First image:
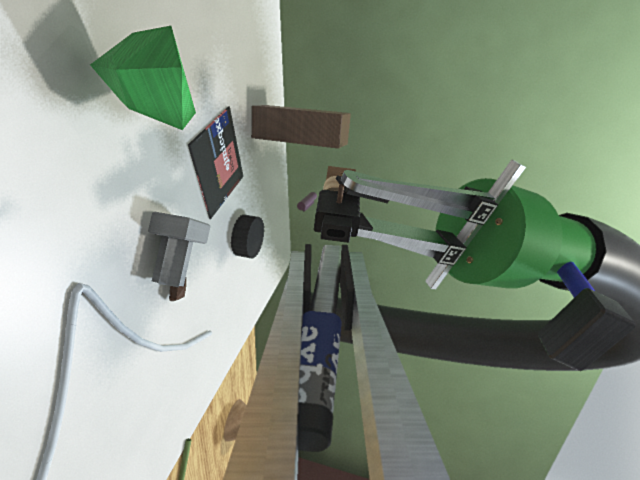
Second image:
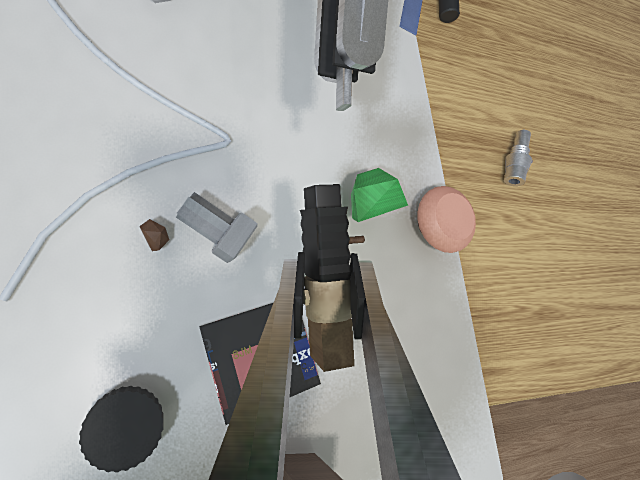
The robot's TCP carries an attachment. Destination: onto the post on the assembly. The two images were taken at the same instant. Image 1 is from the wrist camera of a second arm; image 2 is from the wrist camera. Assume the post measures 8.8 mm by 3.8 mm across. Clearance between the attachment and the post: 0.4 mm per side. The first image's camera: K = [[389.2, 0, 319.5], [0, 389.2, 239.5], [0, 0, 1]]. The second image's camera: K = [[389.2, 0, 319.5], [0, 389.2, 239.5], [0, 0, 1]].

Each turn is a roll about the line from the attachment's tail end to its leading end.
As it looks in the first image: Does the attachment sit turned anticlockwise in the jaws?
yes
